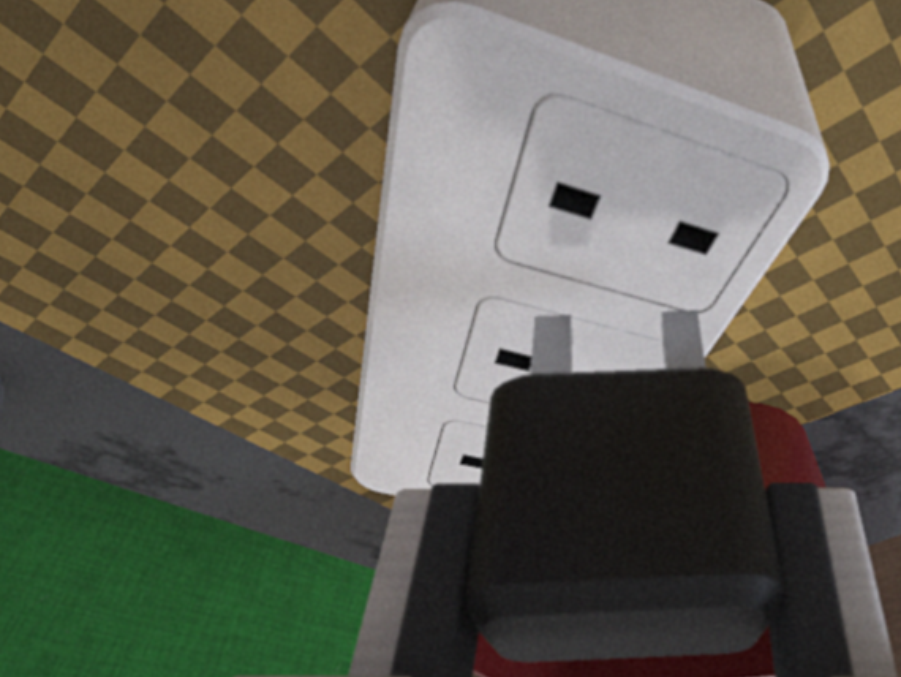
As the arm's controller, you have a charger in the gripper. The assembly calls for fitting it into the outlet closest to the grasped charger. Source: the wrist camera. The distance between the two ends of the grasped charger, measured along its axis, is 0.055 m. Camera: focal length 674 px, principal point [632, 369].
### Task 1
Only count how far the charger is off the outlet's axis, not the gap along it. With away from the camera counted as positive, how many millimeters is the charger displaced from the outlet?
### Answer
12.7 mm
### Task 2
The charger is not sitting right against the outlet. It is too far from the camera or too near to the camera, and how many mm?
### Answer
Too far from the camera, by 12.7 mm.
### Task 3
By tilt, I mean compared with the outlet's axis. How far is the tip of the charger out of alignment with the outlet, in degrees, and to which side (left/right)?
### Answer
3 degrees, left
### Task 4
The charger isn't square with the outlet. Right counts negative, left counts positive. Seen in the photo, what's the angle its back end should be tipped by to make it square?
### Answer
3°
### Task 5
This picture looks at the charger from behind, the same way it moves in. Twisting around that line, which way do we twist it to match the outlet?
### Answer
Clockwise.
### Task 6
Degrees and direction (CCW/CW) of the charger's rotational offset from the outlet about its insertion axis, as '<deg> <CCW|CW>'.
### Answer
22 CCW
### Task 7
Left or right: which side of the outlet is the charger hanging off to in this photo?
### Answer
left
